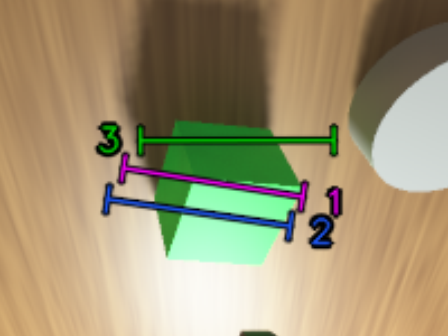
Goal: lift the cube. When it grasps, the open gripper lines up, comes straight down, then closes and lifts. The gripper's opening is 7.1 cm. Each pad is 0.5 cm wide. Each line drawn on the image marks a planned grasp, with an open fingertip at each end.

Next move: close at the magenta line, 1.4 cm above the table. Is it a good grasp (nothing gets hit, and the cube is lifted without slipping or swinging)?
Yes.
